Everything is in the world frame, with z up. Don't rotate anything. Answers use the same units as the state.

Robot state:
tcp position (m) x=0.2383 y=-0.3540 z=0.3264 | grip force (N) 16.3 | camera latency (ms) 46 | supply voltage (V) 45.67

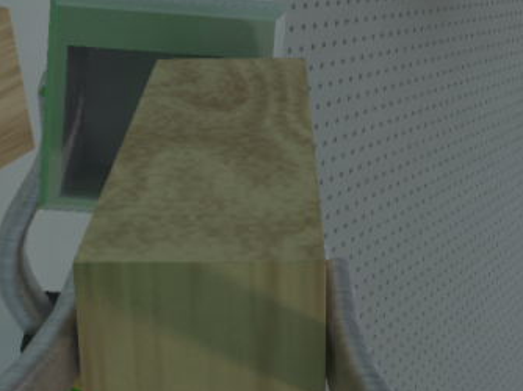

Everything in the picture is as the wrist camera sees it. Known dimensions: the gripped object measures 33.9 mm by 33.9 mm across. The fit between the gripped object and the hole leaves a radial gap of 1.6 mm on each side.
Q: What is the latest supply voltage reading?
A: 45.67 V
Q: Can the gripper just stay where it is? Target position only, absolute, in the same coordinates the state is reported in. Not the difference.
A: x=0.2383 y=-0.3540 z=0.3264
